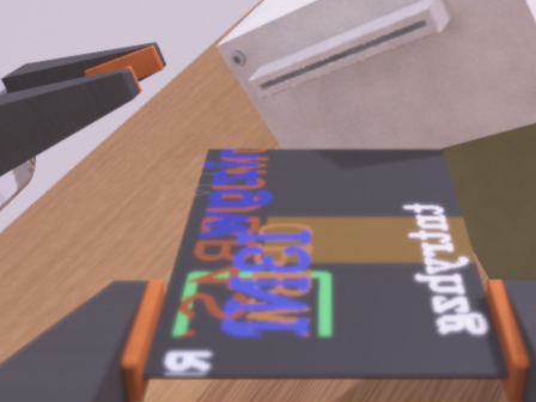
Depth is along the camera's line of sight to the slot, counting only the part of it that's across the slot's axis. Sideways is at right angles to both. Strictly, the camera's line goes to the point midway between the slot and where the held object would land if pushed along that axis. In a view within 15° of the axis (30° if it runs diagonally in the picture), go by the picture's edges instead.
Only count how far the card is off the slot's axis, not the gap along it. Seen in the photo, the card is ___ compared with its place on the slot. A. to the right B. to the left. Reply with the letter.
A
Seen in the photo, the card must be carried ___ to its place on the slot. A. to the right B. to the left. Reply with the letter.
B
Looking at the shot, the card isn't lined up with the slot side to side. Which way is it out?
Right
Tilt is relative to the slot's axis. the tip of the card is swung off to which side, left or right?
left
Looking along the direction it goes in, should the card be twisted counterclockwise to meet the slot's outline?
Yes.
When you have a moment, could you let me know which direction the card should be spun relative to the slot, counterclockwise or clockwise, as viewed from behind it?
Counterclockwise
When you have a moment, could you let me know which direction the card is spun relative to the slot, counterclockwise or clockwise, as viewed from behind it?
Clockwise
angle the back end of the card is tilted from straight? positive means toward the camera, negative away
+27.6°
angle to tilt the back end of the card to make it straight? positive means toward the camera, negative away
-27.6°
